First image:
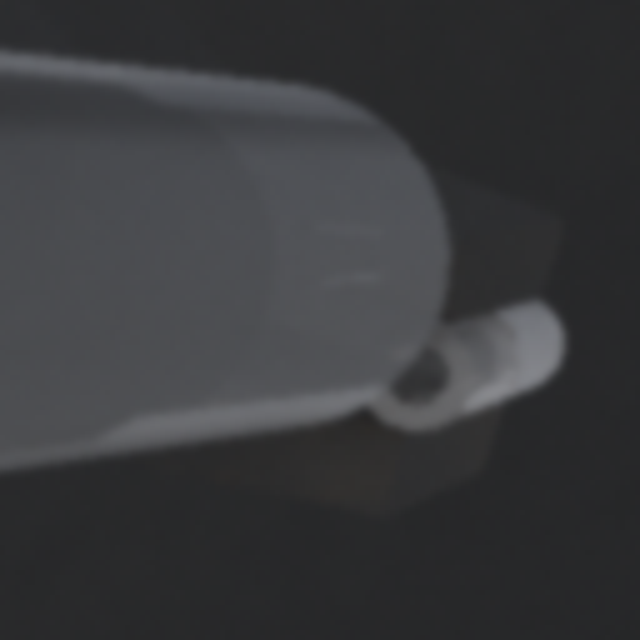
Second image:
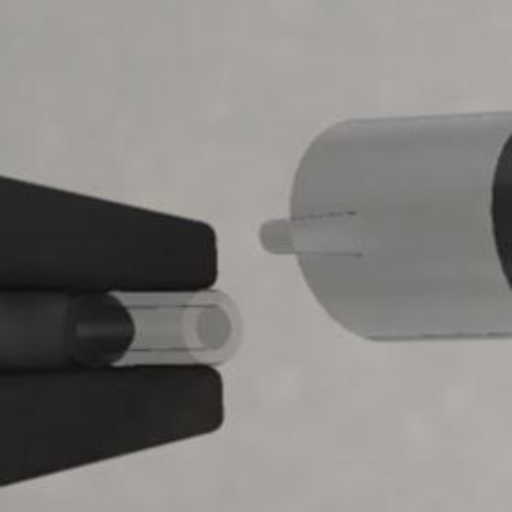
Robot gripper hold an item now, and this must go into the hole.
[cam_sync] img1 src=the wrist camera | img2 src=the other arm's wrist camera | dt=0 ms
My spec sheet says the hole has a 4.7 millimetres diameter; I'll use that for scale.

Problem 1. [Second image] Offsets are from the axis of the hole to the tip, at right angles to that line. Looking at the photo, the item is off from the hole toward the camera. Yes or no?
Yes
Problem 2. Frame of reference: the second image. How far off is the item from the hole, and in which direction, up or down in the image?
9.3 mm up
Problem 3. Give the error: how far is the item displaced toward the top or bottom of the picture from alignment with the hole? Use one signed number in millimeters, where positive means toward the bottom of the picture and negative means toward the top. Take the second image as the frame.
-9.3 mm
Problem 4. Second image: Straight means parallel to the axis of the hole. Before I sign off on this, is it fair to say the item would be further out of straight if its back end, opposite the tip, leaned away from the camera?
No
